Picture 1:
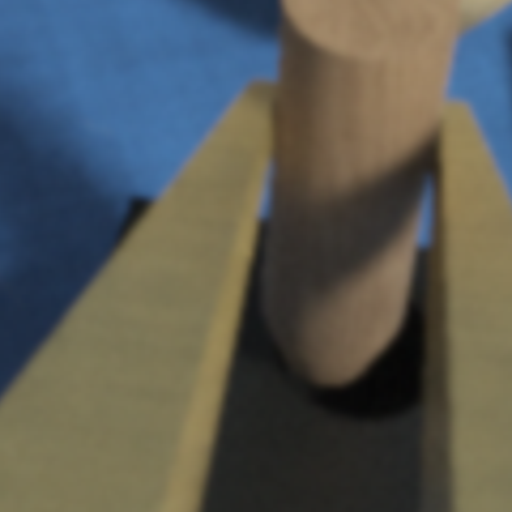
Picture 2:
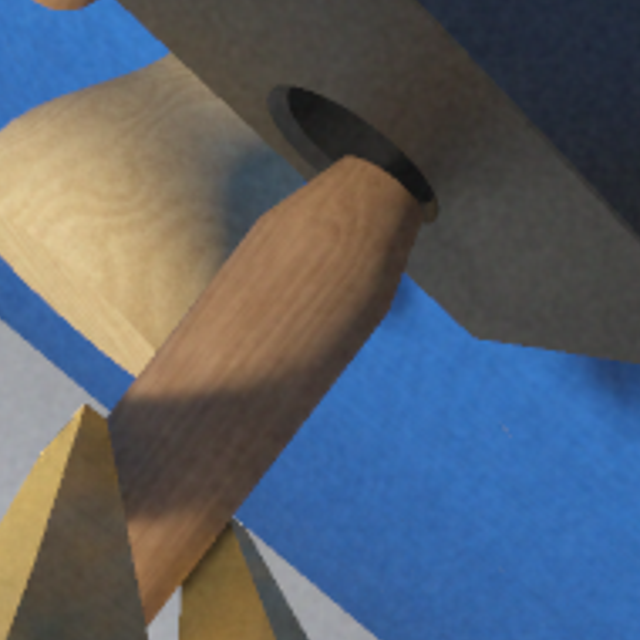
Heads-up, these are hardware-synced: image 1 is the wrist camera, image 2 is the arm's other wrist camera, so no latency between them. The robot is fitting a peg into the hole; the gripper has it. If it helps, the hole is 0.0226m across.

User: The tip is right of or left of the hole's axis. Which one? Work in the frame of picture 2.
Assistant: right
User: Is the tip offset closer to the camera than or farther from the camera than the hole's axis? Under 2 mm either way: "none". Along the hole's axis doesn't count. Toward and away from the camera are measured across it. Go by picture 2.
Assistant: none
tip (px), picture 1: [327, 345]
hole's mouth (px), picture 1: [362, 341]
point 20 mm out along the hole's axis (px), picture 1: [373, 261]
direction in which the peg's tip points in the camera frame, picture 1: [-0.12, 0.72, 0.69]
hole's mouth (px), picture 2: [351, 157]
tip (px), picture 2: [381, 190]
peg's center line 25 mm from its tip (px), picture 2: [259, 349]
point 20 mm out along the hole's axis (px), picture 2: [255, 284]
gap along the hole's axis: 1.2 mm
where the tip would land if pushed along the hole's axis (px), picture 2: [387, 182]
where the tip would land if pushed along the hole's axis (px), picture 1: [326, 350]
